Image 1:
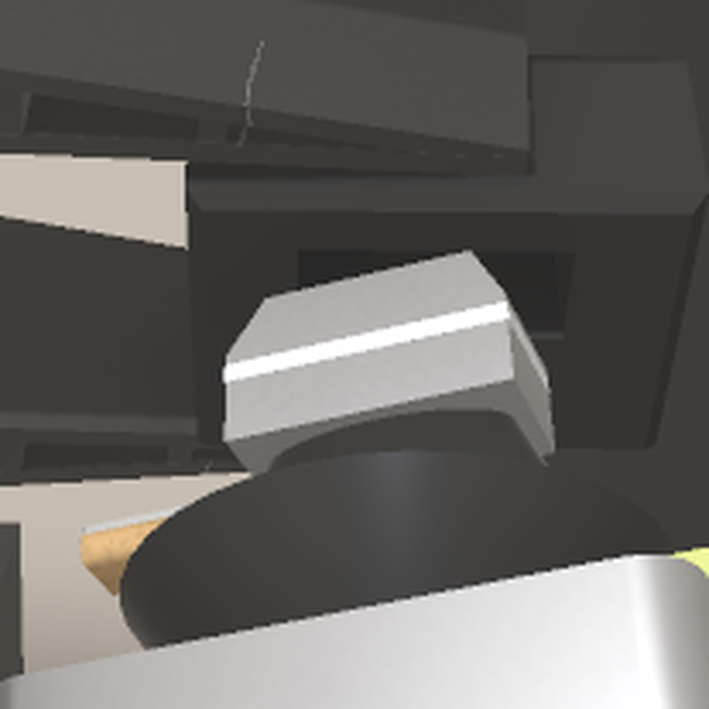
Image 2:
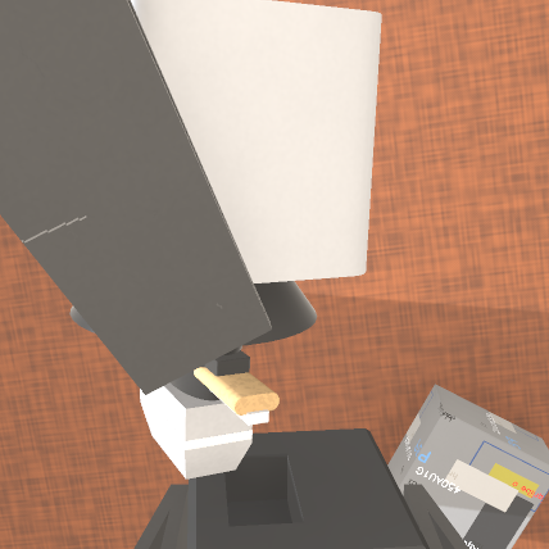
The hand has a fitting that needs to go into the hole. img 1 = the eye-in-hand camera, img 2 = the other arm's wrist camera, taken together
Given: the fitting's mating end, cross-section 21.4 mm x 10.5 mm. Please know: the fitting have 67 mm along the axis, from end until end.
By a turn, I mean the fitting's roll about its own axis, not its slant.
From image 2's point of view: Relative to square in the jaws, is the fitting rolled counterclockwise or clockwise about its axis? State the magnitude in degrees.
counterclockwise, 21°
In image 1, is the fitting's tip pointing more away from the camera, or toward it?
away
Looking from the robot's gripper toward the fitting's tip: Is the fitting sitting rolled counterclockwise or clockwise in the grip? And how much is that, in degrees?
counterclockwise, 21°
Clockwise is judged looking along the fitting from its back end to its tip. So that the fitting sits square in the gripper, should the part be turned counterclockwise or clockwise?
clockwise
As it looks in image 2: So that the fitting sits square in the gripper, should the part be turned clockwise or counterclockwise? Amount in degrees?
clockwise, 21°
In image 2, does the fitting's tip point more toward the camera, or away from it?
away
